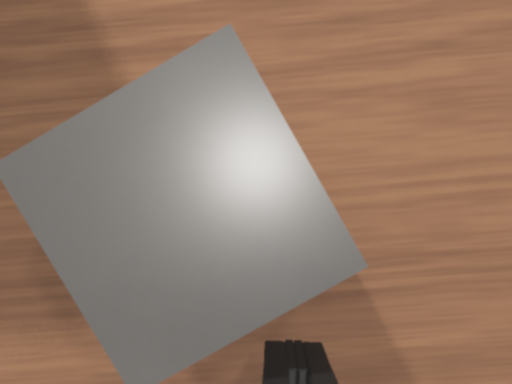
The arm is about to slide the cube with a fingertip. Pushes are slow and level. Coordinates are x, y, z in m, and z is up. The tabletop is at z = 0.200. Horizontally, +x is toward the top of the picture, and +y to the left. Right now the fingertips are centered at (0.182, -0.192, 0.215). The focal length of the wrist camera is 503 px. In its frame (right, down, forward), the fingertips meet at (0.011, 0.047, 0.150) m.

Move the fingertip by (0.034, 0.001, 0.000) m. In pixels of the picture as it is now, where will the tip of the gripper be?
(291, 238)

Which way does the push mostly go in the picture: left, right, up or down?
up

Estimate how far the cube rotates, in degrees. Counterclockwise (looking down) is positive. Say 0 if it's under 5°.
17

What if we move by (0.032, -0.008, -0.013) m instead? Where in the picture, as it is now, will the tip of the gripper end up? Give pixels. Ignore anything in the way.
(315, 236)

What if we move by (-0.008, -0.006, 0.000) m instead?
(313, 374)
